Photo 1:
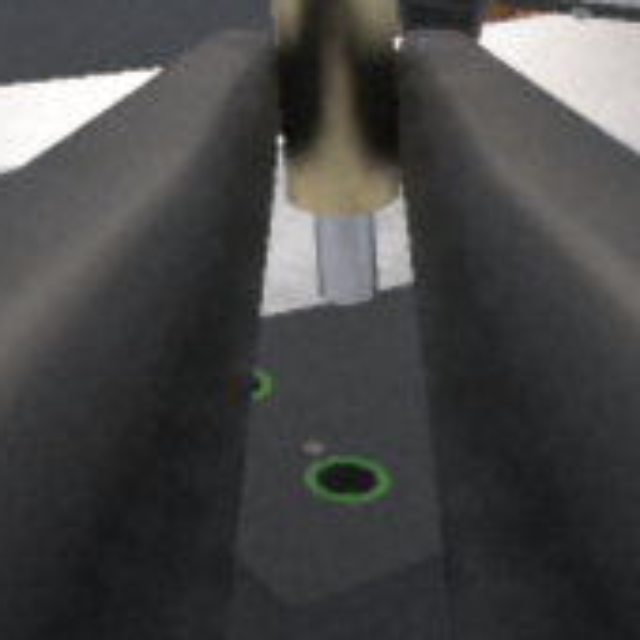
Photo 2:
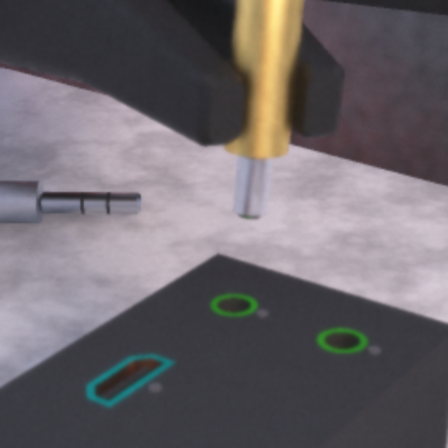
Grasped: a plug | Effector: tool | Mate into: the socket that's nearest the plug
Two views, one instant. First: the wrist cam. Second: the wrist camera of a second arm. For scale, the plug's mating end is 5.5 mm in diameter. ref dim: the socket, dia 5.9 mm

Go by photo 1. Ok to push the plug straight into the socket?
Not yet. Tilt the plug's top 6° right and 5° to the far side, pivoting on its lower end. Move the plug 1 mm right and 4 mm to the near side. Then slide it straight in.
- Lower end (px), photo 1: (348, 297)
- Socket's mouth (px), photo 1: (347, 479)
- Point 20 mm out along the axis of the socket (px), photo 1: (362, 296)
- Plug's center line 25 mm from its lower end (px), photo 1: (335, 44)
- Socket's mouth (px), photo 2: (233, 305)
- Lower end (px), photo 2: (249, 215)
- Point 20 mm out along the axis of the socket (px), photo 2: (235, 197)
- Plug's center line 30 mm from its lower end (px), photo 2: (267, 28)
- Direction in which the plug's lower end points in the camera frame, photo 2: [-0.04, 0.92, 0.40]
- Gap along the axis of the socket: 18 mm
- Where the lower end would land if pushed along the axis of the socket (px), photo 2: (247, 313)
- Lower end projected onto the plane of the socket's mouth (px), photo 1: (335, 458)
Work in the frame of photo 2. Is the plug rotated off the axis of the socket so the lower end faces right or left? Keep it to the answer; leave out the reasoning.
Left
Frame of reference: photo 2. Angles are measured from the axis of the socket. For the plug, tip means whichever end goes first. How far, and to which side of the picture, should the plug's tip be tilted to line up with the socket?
4° to the right
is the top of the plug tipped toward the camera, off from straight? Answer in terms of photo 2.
no
